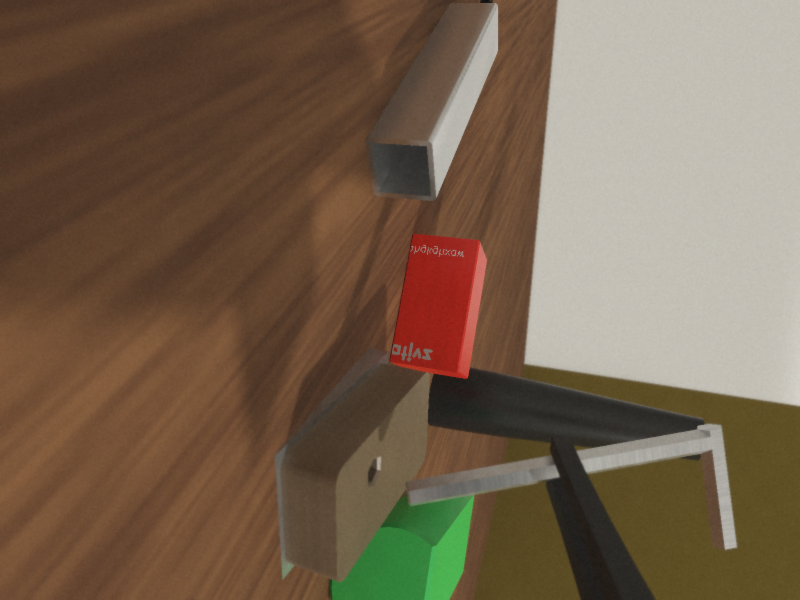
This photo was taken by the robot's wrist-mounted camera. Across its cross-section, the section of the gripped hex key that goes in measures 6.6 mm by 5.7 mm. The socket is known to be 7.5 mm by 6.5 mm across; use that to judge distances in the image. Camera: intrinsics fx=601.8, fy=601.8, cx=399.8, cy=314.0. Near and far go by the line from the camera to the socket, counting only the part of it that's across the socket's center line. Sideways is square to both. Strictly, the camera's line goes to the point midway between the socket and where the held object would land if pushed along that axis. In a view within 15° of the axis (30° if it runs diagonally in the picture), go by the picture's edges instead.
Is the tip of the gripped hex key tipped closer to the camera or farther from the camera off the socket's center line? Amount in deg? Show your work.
If it were straight, the gripped hex key would be seen about 73° from end-on
It's seen about 92° from end-on
Its back end leans 92 - 73 = 19° farther from the camera, so its tip points closer to the camera
=> 19 deg closer
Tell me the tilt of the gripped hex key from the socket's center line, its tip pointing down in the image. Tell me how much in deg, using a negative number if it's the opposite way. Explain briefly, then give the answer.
Tip at (407,494)
50 mm back along its center line: (594,460)
If it were straight, that would be at (610,555)
The difference has a component of 90.9 px up in the image
At about 4.19 px/mm, that's 90.9 / 4.19 = 21.7 mm
Its back end leans asin(21.7 / 50) = 26° that way, so its tip points down in the image
=> +26
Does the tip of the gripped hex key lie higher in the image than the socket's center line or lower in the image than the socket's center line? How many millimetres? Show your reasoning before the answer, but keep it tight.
Tip at (407,494), socket at (374,471)
Gap along the axis ≈ 11.7 mm
Pushed straight in, it lands at (366,481)
Its miss has a component of 12.2 px down in the image
Scale that way ≈ 3.88 px/mm
Offset = 12.2 / 3.88 = 3.1 mm
=> 3.1 mm lower
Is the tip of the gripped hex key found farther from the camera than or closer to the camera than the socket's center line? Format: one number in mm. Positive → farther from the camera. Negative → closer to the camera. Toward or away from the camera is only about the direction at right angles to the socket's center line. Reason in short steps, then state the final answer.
Tip at (407,494), socket at (374,471)
Gap along the axis ≈ 11.7 mm
Pushed straight in, it lands at (366,481)
Its miss has a component of 4.9 px closer to the camera
Scale that way ≈ 1.32 px/mm
Offset = 4.9 / 1.32 = 3.7 mm
=> -3.7
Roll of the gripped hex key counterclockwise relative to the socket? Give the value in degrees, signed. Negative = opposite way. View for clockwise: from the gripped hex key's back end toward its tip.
-17
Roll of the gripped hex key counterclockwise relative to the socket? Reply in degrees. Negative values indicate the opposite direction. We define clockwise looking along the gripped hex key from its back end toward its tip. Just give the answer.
-17
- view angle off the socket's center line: 70 deg
